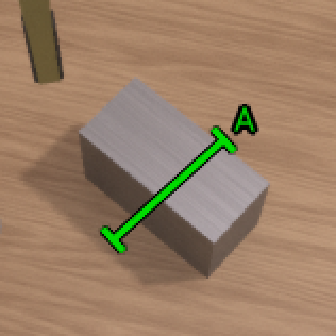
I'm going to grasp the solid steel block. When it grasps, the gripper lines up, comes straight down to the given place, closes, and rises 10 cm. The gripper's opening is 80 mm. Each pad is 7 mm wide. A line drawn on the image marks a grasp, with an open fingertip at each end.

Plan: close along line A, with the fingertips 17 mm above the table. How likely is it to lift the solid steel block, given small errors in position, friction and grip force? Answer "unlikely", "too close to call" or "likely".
likely
